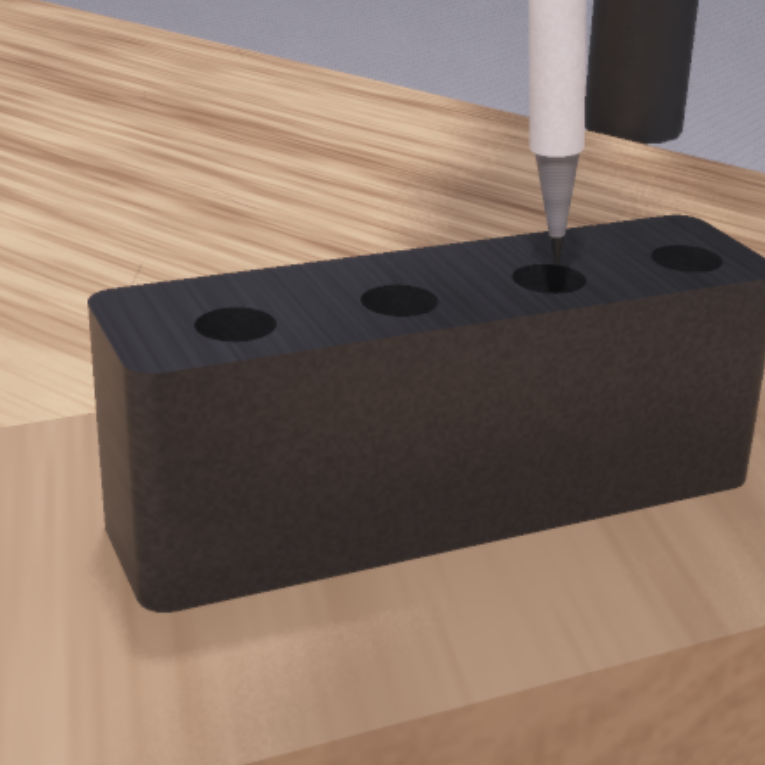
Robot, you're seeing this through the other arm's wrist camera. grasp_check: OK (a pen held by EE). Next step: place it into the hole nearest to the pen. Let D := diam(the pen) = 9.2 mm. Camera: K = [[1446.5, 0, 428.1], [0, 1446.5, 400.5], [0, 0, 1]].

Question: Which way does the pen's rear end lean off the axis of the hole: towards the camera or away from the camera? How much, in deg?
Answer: towards, 1°
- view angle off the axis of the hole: 67°
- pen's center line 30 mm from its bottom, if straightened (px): (571, 94)
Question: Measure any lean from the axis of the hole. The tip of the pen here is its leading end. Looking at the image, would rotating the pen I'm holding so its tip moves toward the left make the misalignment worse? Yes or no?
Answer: No
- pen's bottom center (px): (557, 262)
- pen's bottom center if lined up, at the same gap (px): (551, 256)
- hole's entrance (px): (549, 278)
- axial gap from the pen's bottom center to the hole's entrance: 4.1 mm
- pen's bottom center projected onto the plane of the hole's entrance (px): (555, 284)
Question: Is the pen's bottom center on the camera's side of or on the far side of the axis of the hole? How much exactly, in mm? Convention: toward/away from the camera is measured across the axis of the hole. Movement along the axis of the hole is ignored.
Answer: camera's side, 2.3 mm
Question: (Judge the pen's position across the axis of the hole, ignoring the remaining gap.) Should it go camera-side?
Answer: No.
